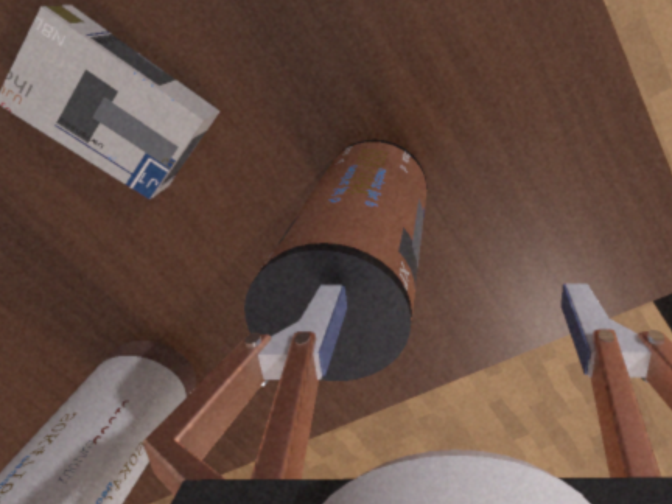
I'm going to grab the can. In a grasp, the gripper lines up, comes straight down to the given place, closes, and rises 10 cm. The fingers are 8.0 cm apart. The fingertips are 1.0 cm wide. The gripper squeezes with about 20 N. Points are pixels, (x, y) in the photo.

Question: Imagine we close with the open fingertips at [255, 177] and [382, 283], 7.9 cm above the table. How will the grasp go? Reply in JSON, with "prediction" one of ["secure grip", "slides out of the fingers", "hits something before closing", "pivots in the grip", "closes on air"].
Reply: {"prediction": "hits something before closing"}
